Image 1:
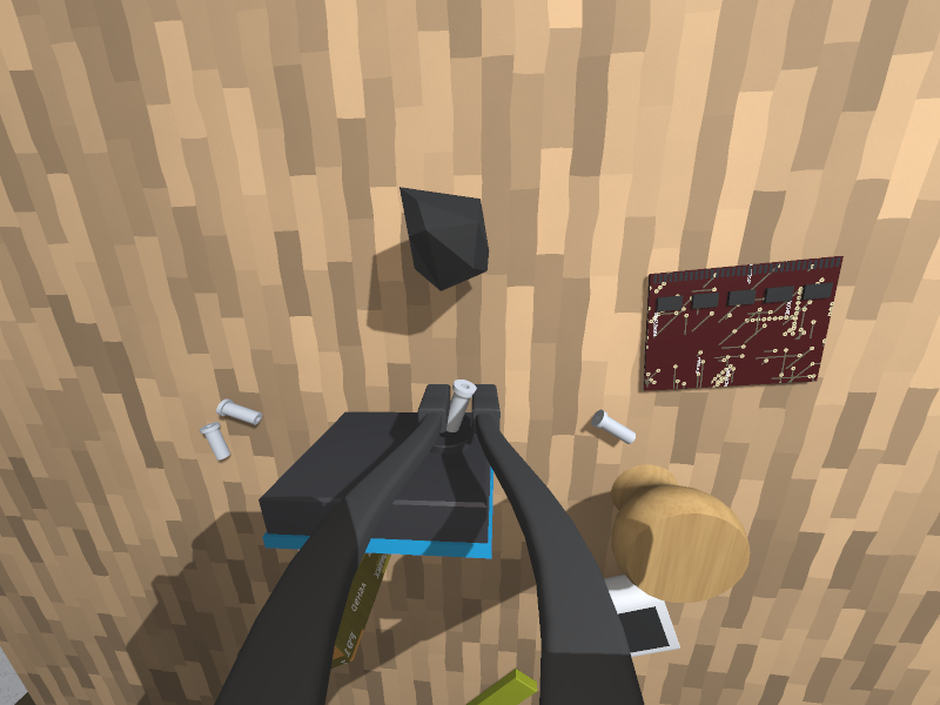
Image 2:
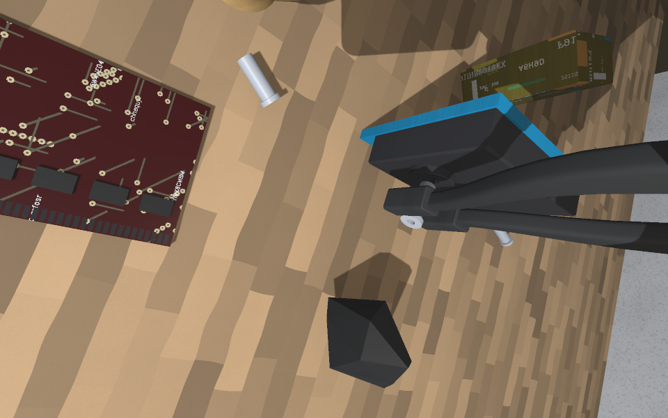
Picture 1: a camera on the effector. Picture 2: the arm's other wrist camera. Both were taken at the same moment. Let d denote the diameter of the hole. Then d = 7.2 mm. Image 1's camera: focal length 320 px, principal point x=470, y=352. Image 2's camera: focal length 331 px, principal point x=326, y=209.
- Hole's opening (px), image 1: x=448, y=432
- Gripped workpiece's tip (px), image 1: x=450, y=426
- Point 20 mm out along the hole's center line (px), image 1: x=445, y=384
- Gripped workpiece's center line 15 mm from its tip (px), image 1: x=462, y=395
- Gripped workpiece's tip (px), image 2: x=427, y=186
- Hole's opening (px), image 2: x=429, y=181
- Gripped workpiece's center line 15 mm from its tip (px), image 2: x=414, y=214
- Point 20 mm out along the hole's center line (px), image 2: x=418, y=225
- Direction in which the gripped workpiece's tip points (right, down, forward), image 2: [0.48, -0.77, 0.41]
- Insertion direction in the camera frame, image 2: [0.28, -0.95, 0.15]
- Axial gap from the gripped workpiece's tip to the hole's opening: 2.9 mm
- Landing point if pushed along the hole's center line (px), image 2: x=429, y=179
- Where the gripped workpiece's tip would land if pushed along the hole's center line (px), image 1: x=451, y=433
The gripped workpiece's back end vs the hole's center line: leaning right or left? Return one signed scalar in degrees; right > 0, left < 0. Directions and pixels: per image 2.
-9
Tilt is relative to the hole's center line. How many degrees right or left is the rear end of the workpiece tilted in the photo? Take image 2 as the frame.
9° left.
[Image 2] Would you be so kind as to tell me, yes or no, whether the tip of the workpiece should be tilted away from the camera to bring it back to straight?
No
